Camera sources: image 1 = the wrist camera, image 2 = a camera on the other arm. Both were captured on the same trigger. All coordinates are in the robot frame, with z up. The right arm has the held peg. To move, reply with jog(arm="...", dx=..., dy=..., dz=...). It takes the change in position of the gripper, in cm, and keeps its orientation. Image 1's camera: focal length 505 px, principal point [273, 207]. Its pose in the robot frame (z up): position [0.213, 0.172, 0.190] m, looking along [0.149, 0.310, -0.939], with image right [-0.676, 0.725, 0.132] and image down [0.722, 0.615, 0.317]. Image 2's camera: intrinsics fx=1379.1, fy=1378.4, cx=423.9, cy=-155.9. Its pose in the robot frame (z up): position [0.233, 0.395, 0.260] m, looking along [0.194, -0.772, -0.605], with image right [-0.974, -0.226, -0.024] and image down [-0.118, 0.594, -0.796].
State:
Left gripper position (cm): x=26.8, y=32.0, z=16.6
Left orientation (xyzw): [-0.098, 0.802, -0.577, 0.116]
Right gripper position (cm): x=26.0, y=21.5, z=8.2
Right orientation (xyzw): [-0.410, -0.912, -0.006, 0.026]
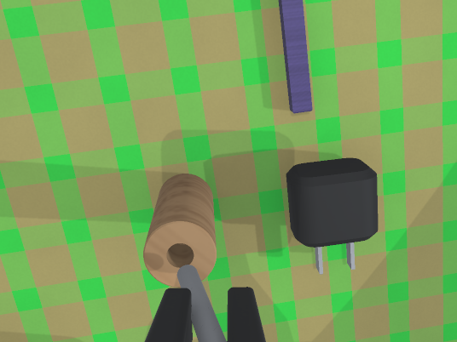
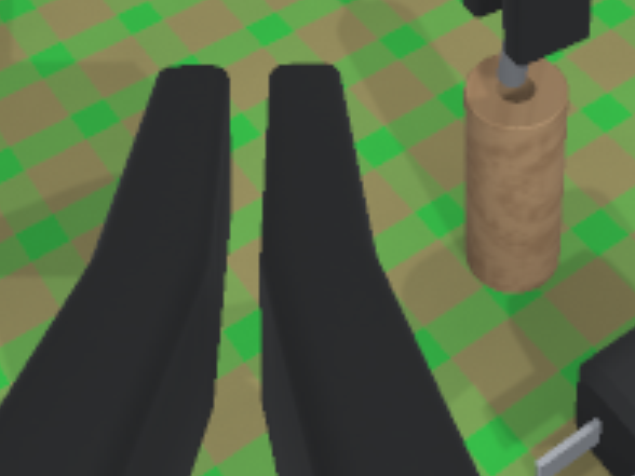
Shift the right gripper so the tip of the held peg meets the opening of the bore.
jog(arm="right", dx=0.0, dy=-0.3, dz=-0.7)
